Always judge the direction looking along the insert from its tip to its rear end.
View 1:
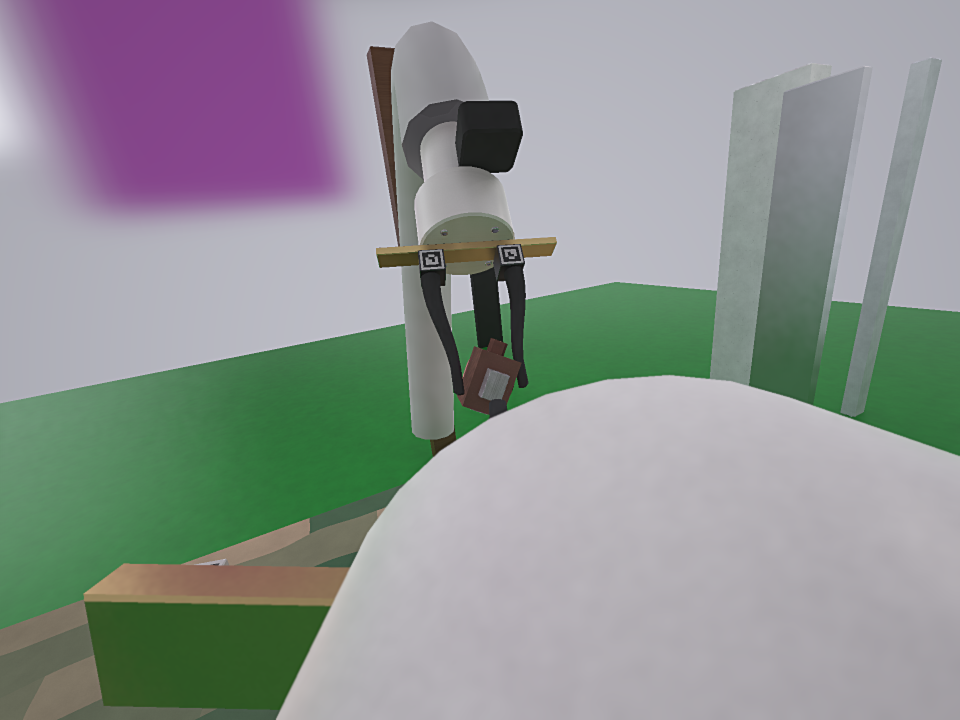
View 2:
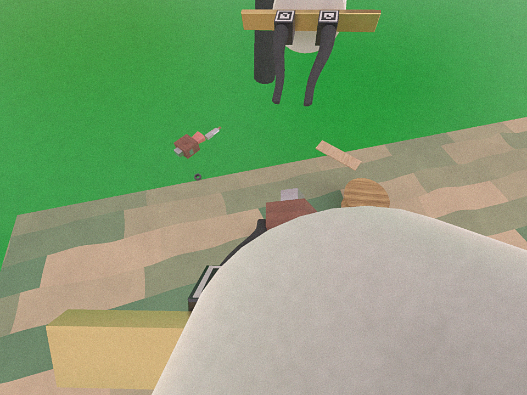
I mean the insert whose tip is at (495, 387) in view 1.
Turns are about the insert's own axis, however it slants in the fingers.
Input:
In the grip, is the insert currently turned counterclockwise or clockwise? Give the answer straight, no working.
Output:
clockwise

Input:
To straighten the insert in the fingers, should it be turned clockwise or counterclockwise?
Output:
counterclockwise
